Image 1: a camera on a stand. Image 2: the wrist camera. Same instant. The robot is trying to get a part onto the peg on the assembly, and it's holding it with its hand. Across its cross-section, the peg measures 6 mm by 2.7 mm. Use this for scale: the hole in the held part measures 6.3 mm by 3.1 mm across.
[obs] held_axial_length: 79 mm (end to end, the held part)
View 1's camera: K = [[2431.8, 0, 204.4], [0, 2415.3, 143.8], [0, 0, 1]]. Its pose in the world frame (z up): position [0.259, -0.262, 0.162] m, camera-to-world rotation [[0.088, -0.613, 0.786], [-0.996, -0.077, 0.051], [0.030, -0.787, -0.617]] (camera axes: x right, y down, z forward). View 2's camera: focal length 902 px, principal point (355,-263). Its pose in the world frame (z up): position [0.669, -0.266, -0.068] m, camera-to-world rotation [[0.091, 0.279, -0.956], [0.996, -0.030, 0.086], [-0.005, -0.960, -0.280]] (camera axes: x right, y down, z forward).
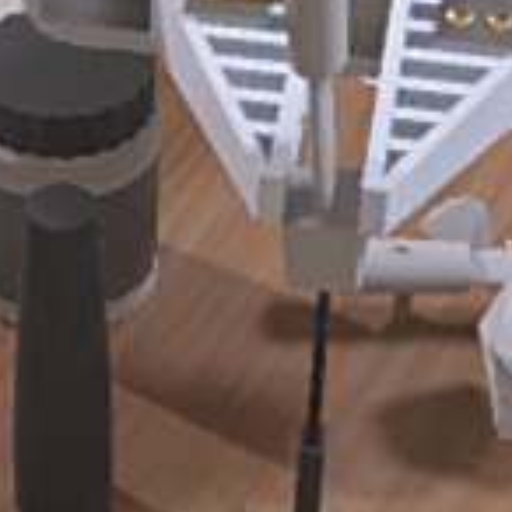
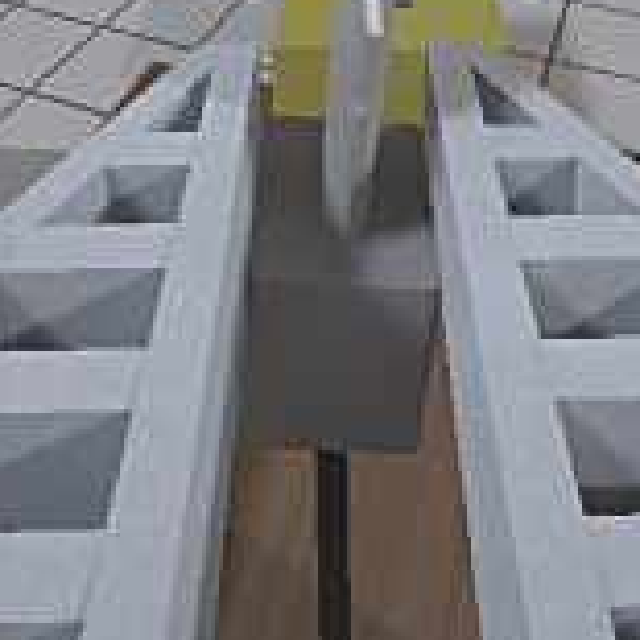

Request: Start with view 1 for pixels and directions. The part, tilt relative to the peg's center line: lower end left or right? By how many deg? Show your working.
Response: Lower end at (326,261)
50 mm back along its center line: (317,49)
If it were straight, that would be at (344,49)
The difference has a component of 26.4 px left
At about 5.65 px/mm, that's 26.4 / 5.65 = 4.7 mm
Its rear end leans asin(4.7 / 50) = 5° that way, so its lower end points right
=> 5° right
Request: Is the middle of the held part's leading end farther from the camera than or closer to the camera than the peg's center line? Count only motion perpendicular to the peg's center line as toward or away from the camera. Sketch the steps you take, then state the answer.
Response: View 1: lower end at (326,261), peg at (324,293)
View 2: lower end at (328,347), peg at (330,444)
Let g be the gap along the axis, d the offset away from view 1's camera, and s the offset to the right in view 1
s ≈ 0.0 mm
In view 1 it looks 6.1 mm out along the axis: 0.75 g + 0.66 d = 6.1
In view 2 it looks 6.5 mm out along the axis: 0.58 g - 0.81 d - 0.04 s = 6.5
Solving: g = 9.3 mm, d = -1.4 mm
=> closer
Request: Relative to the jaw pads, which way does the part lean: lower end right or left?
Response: right
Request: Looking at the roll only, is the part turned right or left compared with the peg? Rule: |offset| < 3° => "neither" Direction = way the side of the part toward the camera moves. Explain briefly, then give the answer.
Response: Across its lower end, its midline runs from (289,259) to (364,263)
Matched to the peg, that would run from (289,261) to (364,261)
So it's rolled about 4° left
=> left
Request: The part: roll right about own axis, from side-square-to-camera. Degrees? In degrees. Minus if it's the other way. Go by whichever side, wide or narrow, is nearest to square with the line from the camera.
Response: -8
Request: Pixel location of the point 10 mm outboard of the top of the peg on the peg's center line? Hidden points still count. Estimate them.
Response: (327,254)
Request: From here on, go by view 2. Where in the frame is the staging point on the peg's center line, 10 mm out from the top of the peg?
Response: (329,355)
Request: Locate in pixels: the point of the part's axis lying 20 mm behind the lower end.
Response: (348,149)
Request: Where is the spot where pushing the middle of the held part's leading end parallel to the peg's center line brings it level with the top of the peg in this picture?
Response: (329,429)
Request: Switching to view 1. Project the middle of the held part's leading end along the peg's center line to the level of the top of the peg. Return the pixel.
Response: (324,297)
